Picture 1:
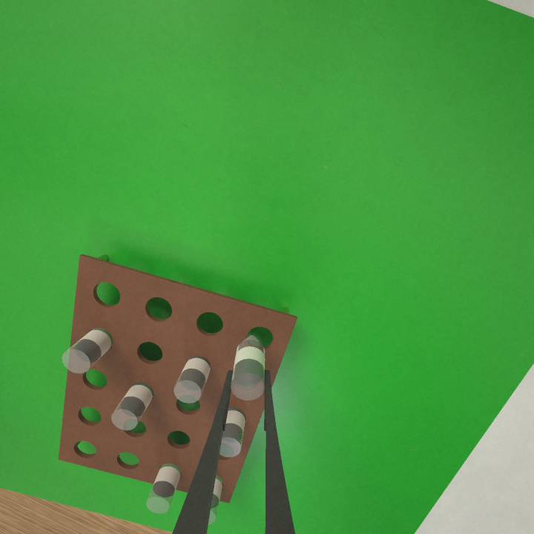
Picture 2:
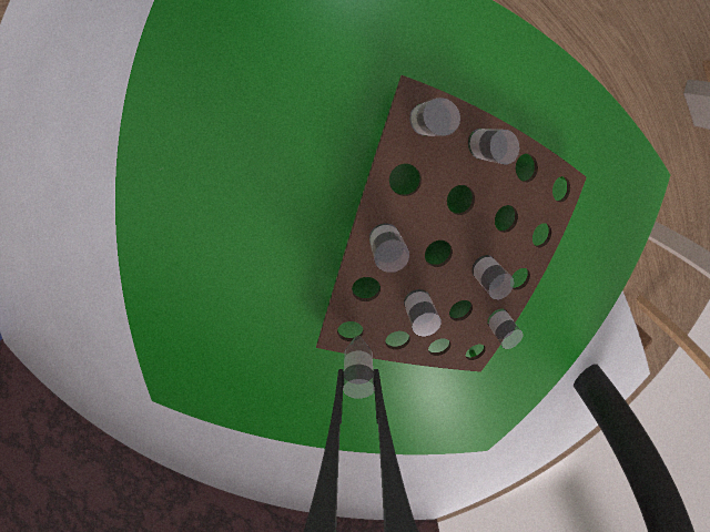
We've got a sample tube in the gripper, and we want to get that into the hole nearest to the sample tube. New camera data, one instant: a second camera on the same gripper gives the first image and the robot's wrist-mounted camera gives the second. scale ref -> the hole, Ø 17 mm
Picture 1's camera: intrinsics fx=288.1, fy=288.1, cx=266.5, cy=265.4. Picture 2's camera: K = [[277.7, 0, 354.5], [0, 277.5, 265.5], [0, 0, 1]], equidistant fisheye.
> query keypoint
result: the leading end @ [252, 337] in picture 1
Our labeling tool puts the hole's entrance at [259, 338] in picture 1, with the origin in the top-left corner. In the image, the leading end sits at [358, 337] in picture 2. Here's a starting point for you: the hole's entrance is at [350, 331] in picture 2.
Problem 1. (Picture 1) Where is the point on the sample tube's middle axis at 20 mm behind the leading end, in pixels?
[250, 357]

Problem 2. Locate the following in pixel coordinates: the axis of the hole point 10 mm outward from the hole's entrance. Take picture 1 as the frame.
[258, 347]

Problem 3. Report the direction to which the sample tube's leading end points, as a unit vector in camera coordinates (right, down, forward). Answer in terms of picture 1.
[0.00, -0.31, 0.95]

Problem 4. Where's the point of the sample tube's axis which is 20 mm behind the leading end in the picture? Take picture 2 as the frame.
[358, 359]

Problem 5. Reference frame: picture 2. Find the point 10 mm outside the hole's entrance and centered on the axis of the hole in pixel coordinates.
[350, 341]

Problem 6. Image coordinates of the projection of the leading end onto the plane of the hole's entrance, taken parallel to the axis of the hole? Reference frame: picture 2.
[357, 334]

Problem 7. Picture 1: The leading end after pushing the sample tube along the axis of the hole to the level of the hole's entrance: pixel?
[252, 335]

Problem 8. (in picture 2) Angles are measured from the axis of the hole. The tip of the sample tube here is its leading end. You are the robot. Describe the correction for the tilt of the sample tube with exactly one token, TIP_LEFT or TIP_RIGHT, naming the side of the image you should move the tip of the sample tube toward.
TIP_LEFT

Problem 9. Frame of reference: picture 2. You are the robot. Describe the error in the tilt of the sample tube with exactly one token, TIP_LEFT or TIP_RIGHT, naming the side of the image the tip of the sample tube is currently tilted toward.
TIP_RIGHT

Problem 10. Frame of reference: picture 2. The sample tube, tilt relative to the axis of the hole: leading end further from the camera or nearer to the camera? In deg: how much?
1° further

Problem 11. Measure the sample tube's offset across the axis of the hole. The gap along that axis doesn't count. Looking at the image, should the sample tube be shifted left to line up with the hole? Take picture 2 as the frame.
Yes

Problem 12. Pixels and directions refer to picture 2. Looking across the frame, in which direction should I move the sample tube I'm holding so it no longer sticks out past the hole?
To the left.

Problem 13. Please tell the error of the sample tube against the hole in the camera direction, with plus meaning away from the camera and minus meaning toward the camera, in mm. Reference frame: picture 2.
+2.6 mm
